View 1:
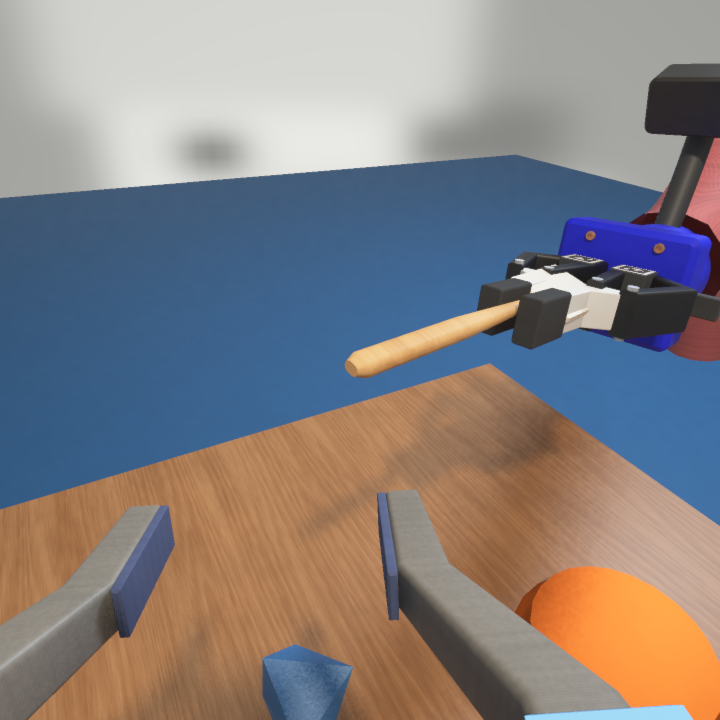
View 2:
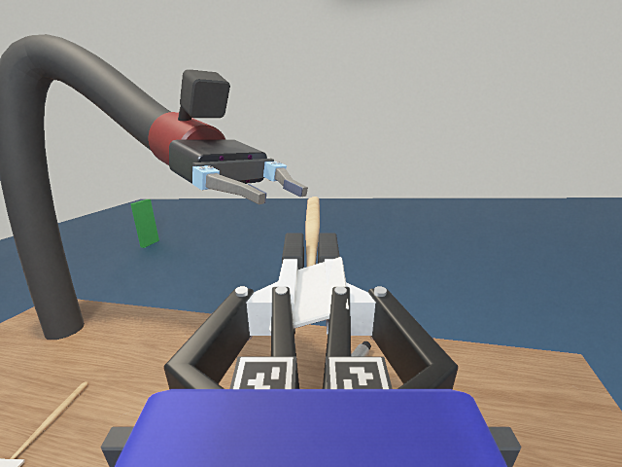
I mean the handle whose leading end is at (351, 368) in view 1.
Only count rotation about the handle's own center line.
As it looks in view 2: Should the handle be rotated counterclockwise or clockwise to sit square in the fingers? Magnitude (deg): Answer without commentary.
Clockwise, 19 degrees
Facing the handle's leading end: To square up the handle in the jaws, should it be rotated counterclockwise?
Yes
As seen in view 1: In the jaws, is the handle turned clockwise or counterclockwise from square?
Clockwise
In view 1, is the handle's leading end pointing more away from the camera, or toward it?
Toward
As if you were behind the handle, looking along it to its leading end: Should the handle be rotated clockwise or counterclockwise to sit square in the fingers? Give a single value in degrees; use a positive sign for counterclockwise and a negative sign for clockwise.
-19
